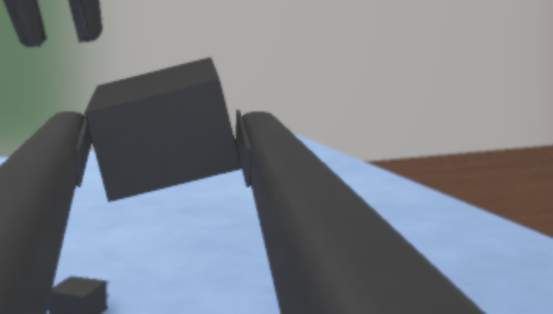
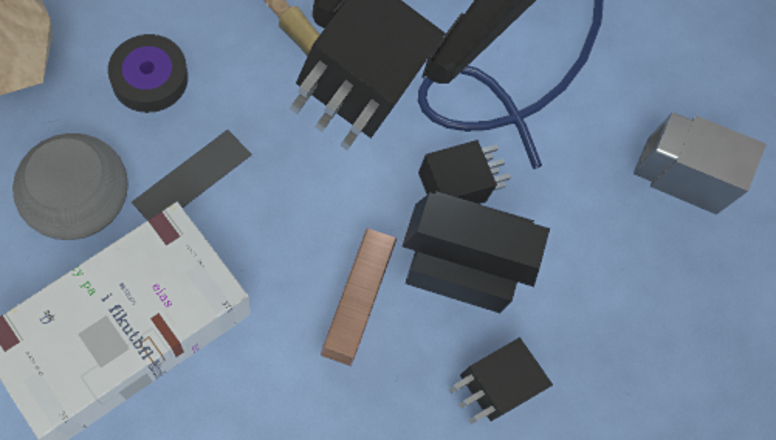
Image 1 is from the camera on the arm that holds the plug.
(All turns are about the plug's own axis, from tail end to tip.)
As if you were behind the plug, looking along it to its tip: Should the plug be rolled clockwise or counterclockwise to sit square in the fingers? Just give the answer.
Clockwise
